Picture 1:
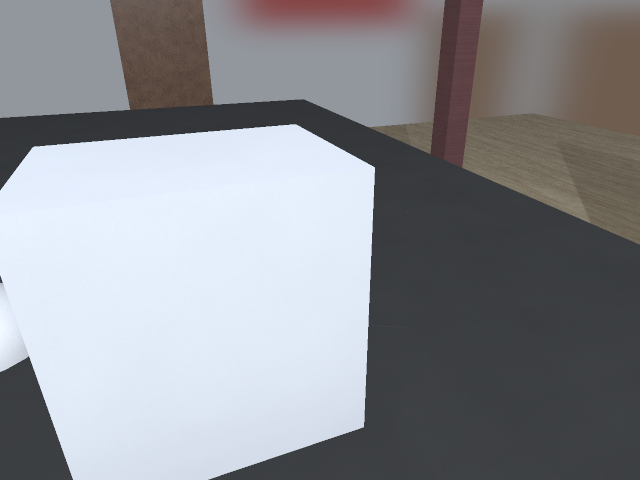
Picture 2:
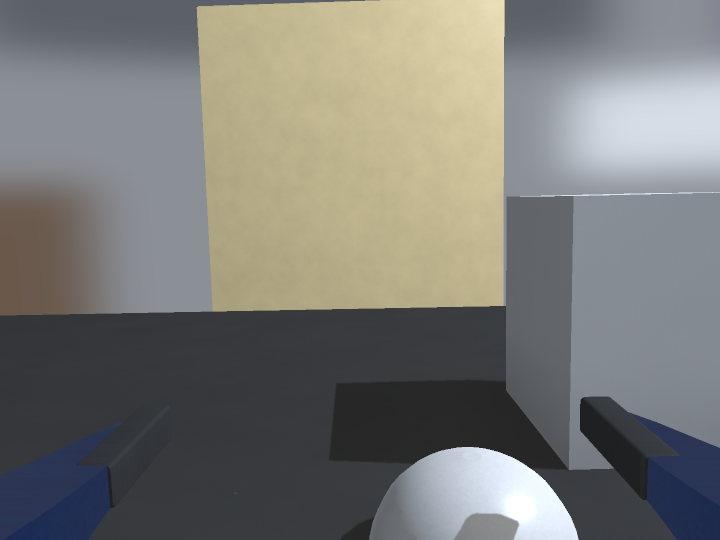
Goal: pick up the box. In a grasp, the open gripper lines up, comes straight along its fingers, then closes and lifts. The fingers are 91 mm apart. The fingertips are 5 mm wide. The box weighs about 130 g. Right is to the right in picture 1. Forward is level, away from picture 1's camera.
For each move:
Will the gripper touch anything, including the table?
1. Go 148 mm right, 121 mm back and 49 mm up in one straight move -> Yes.
